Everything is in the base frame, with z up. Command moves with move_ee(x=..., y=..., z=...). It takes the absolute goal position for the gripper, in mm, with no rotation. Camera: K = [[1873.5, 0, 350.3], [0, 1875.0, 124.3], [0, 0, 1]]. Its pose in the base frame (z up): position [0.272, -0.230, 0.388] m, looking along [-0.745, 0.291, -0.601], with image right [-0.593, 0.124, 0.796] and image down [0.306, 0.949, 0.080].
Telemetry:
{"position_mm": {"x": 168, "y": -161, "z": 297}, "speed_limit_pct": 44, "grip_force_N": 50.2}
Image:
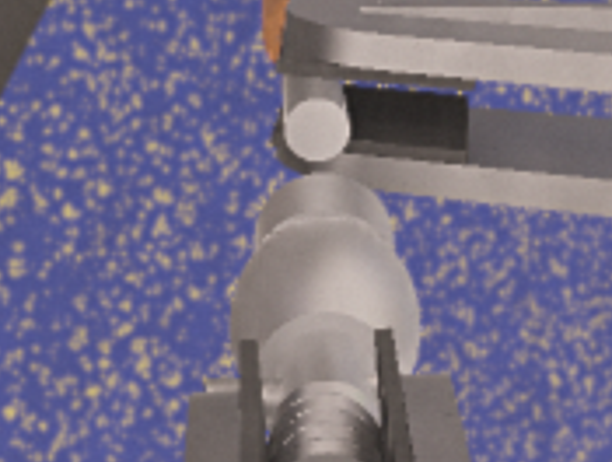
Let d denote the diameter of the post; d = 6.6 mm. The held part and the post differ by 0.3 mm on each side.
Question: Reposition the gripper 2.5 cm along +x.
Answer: move_ee(x=193, y=-161, z=297)

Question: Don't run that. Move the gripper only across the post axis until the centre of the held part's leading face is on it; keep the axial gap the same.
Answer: move_ee(x=167, y=-172, z=298)
